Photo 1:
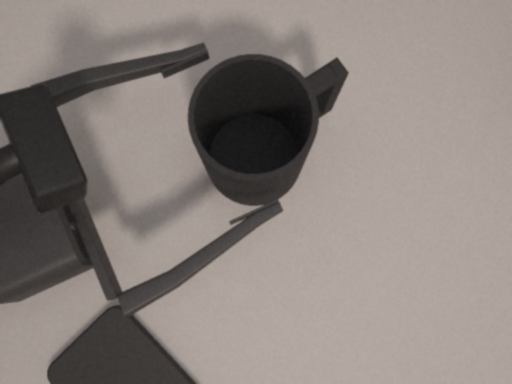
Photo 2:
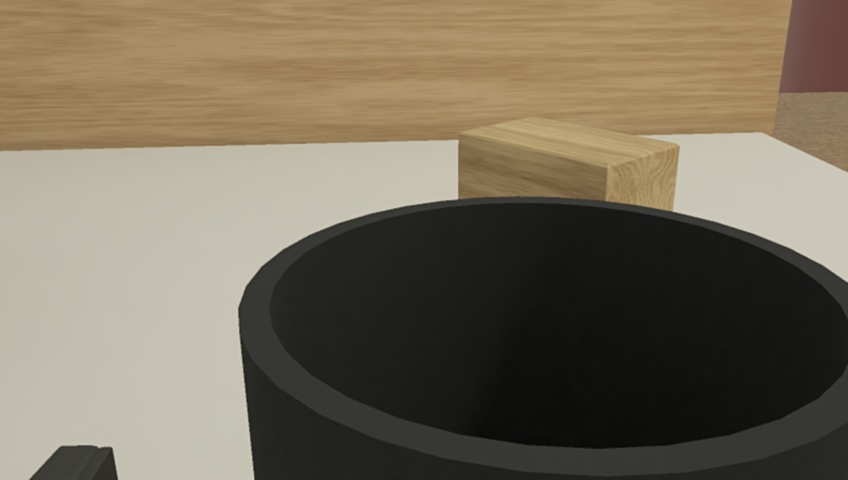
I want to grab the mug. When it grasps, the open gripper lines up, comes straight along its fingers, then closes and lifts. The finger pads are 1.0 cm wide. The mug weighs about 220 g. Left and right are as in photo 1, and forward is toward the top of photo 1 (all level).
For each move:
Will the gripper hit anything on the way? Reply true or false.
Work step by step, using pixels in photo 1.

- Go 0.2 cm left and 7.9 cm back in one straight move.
Path of the gripper's tip: (242, 126) to (238, 259)
Height above the table: 8.0 cm to 8.0 cm
After 2.4 cm, a finger hits the mug at (207, 95).
Answer: true
